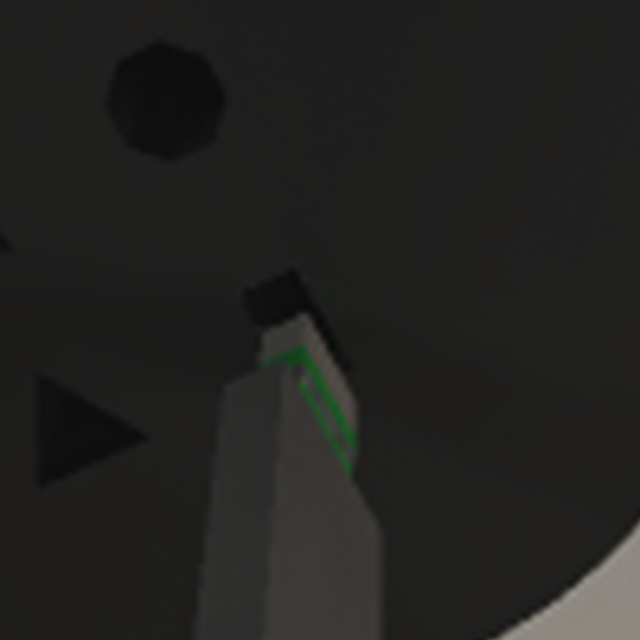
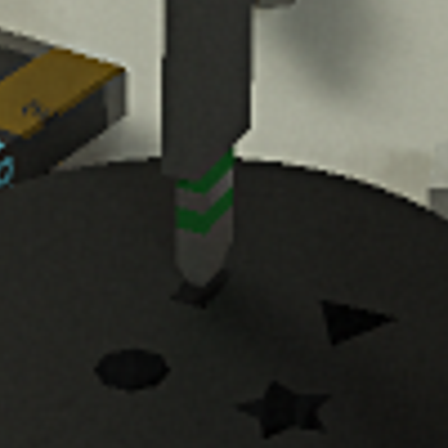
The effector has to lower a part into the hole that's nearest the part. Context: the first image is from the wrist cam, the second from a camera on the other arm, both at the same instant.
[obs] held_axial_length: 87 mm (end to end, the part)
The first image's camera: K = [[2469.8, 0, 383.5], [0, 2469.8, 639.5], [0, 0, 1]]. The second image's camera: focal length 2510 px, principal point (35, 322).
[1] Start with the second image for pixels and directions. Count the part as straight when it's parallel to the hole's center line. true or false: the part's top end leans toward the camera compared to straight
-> false
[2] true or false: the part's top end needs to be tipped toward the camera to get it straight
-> true
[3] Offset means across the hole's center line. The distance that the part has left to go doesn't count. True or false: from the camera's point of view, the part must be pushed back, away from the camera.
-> False
